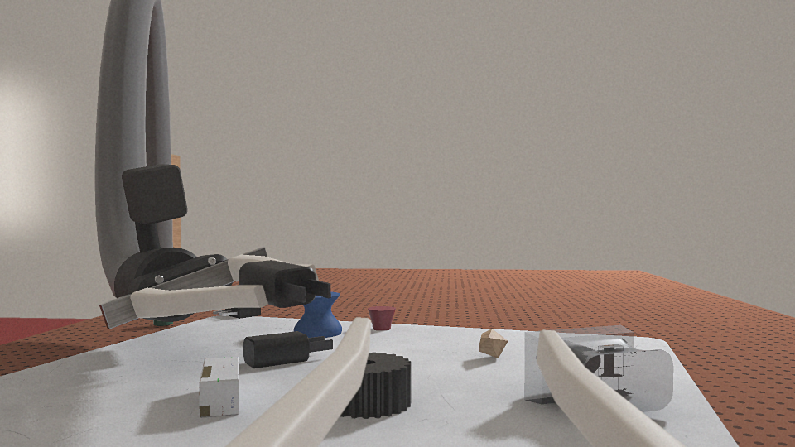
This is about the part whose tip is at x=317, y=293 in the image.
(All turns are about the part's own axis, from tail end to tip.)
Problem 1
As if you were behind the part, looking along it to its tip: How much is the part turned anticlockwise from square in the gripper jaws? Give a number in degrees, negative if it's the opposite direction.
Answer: 13
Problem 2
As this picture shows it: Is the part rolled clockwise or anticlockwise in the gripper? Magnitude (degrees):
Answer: clockwise, 13 deg
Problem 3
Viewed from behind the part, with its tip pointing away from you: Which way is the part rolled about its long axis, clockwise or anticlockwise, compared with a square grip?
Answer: anticlockwise
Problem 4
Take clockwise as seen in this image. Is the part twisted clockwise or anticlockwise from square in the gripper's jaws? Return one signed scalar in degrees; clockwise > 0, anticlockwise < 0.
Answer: 13
